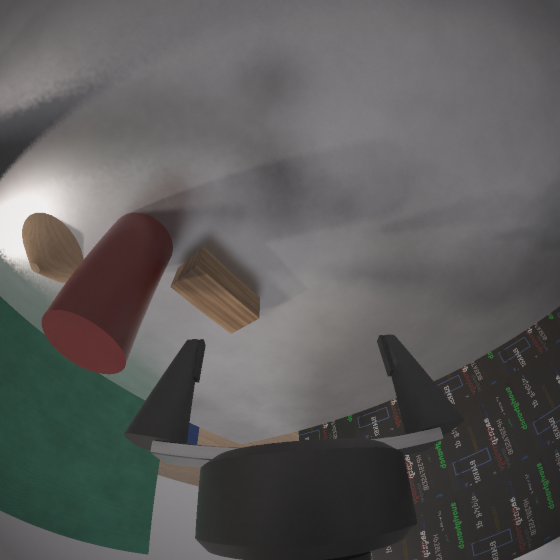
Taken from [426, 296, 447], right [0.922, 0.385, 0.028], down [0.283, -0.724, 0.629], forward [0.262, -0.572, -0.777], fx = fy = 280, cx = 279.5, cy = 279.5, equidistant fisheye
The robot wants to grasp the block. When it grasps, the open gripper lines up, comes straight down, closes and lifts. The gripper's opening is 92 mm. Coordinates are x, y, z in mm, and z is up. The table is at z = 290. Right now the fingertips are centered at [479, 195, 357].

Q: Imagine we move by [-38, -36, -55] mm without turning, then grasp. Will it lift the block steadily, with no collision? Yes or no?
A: Yes

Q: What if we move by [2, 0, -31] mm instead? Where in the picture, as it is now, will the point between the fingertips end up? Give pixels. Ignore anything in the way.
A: [292, 302]

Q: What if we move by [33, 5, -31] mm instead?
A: [340, 309]
